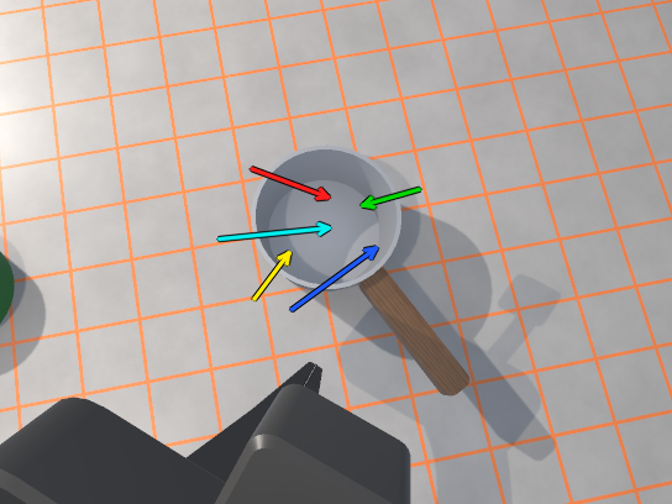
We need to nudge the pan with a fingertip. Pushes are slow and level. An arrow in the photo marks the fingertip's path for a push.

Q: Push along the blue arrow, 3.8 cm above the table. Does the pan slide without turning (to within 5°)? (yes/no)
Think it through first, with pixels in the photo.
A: The push goes from [291, 309] to [375, 248].
In the photo, it goes mostly right.
The center of mass is at [330, 235]. Projected to the push's height, it's at [332, 228].
The push's line passes below the center of mass.
Pushing right, below the center of mass, turns it counterclockwise.
Answer: no
